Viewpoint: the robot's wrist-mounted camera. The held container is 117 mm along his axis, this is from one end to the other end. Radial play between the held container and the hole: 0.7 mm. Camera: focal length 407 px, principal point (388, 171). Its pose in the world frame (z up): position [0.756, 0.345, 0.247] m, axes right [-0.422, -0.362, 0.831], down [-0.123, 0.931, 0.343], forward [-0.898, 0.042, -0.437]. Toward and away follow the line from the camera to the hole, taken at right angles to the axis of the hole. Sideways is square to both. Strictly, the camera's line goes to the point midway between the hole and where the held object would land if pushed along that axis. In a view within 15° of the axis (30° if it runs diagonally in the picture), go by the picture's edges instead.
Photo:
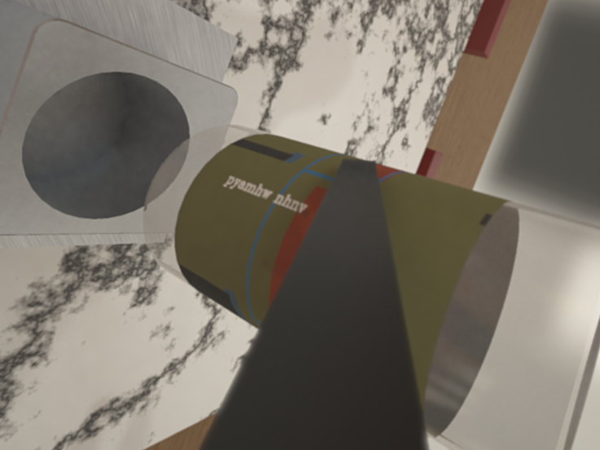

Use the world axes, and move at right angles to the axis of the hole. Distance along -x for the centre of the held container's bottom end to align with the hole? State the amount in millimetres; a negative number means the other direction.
-12.3
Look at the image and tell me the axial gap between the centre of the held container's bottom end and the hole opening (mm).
42.7
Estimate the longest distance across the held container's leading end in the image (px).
152
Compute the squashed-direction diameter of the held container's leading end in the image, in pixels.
117
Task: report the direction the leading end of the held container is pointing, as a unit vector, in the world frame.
[-0.06, 0.10, -0.99]
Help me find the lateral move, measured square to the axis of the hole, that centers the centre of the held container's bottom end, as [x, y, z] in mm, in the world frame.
[12.3, -2.6, 0.0]
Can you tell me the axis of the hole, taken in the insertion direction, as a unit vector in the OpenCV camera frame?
[-0.83, -0.34, 0.44]
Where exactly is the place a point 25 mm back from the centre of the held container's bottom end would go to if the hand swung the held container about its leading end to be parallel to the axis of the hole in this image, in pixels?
(272, 231)
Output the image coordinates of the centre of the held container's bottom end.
(220, 201)
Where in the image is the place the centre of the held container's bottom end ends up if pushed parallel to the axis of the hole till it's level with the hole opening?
(149, 159)
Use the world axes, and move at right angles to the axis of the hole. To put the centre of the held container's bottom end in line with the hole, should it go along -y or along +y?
-y
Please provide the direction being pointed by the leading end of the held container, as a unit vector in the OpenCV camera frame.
[-0.84, -0.24, 0.49]
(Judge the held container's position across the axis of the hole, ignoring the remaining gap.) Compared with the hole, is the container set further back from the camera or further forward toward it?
Further back
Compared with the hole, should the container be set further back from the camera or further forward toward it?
Further forward
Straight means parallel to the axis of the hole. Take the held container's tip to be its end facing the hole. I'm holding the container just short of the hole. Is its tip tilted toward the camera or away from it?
Away from the camera.
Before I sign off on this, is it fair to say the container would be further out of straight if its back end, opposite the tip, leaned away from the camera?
No
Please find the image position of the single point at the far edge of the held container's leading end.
(264, 226)
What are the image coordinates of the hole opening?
(119, 148)
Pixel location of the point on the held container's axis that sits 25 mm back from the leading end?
(271, 223)
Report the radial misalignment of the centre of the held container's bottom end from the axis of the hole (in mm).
12.6
